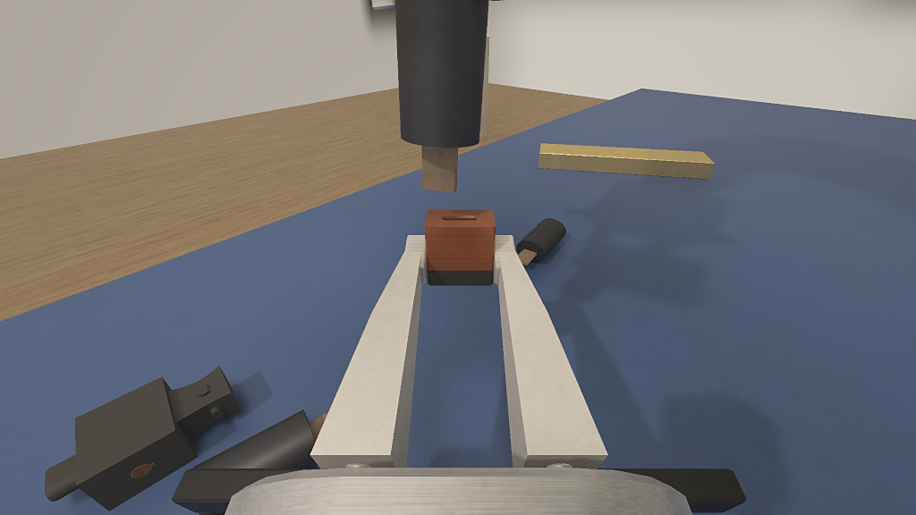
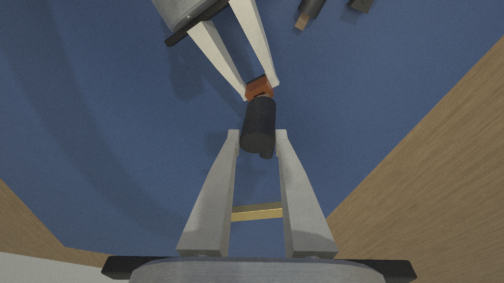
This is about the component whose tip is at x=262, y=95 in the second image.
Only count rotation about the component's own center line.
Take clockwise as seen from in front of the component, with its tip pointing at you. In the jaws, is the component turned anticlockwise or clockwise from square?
clockwise
